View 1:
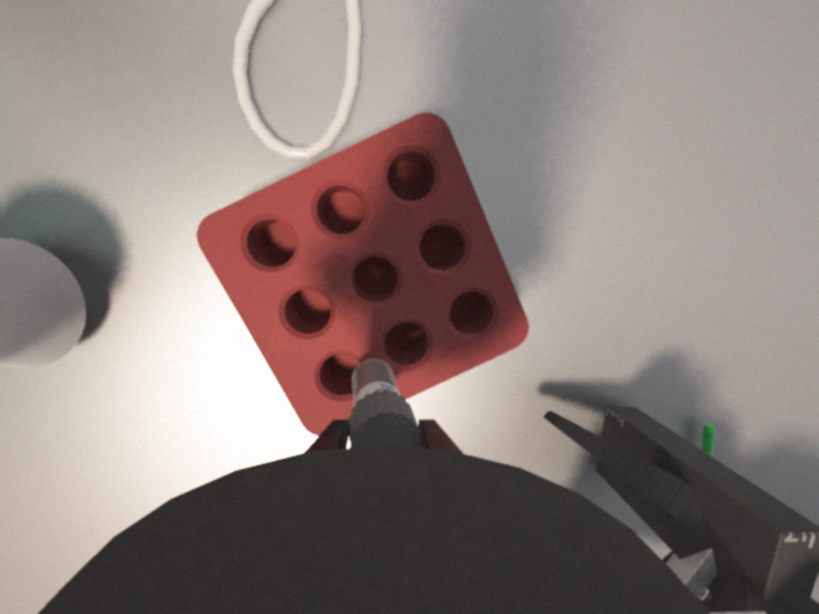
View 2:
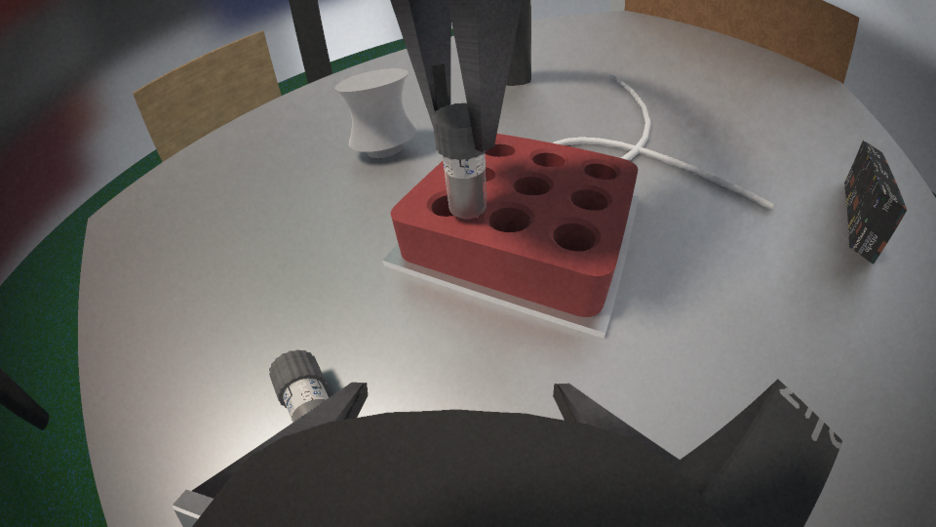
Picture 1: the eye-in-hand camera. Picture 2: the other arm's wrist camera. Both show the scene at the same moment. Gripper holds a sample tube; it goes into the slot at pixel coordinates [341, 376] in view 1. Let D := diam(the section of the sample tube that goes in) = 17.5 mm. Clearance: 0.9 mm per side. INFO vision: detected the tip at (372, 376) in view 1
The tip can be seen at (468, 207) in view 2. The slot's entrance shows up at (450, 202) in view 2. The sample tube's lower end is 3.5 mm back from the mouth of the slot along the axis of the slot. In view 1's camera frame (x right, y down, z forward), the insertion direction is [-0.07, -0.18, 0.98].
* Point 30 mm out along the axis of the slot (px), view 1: (333, 408)
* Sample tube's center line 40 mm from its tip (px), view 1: (383, 429)
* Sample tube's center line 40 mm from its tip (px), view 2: (462, 133)
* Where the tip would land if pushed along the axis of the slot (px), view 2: (468, 213)
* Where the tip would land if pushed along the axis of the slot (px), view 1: (372, 373)

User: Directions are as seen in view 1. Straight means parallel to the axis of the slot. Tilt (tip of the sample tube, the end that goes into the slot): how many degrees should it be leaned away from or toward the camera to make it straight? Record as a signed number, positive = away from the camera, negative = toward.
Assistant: 2°

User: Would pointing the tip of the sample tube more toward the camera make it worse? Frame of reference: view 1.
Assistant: Yes

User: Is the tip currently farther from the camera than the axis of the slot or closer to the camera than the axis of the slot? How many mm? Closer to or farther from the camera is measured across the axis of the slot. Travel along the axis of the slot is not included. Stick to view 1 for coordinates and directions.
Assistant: Closer, 2.8 mm

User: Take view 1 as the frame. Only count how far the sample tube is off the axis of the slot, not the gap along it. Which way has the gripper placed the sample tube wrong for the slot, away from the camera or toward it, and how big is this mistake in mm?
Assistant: Toward the camera, 2.8 mm.

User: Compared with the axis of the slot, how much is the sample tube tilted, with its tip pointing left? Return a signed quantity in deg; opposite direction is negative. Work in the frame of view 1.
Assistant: 5

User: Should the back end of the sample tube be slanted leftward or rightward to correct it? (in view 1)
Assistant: It should be slanted leftward.

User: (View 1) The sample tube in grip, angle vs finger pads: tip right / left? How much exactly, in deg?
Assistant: Left, 7 degrees
